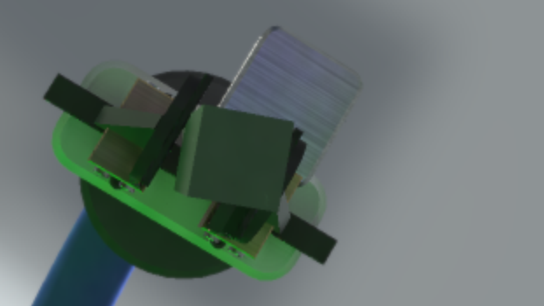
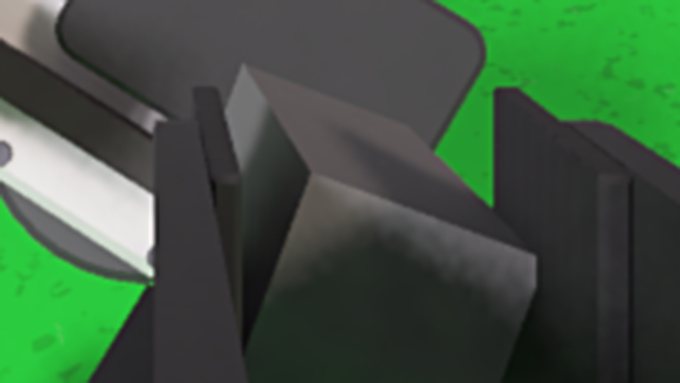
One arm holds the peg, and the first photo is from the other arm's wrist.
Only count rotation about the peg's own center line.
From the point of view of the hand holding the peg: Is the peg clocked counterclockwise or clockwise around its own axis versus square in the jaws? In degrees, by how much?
clockwise, 21°

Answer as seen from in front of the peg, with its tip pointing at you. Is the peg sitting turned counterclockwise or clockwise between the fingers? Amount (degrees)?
counterclockwise, 21°

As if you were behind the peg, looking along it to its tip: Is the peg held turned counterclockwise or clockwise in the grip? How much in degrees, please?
clockwise, 21°
